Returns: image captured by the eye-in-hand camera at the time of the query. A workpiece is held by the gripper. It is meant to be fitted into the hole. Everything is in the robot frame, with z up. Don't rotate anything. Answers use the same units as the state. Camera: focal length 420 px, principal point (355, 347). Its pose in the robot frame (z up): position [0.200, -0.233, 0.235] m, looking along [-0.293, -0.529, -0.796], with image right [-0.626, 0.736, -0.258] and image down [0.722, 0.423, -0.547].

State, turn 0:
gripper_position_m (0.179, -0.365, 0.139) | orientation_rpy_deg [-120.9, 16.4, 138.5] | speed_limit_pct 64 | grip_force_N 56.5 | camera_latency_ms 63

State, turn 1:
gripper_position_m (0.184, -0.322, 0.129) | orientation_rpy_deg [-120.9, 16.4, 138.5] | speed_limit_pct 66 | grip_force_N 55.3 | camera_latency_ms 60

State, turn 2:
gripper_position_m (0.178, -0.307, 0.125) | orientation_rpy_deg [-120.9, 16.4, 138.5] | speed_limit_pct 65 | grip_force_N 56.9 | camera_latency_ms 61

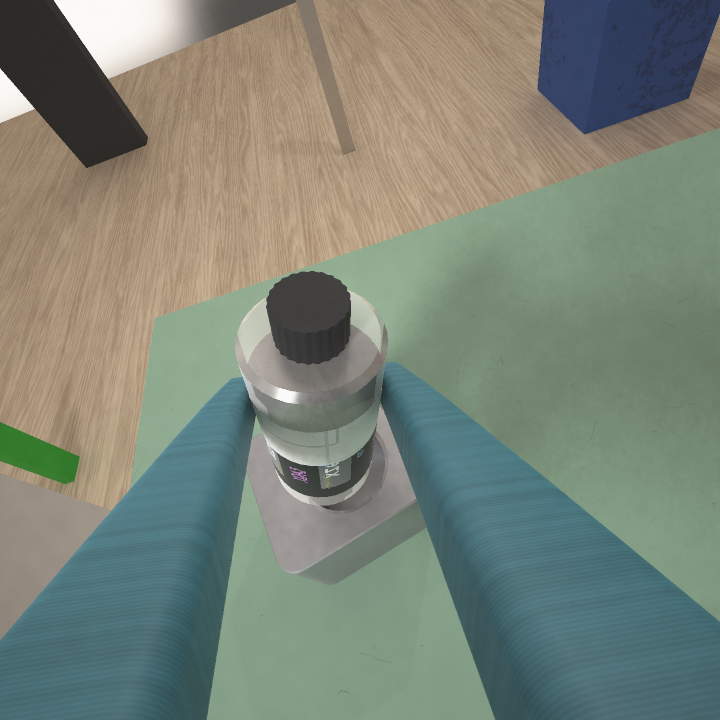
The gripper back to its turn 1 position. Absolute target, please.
(0.184, -0.322, 0.129)

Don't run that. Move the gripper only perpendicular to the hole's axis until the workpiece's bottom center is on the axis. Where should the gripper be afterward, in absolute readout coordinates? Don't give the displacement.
(0.173, -0.312, 0.125)
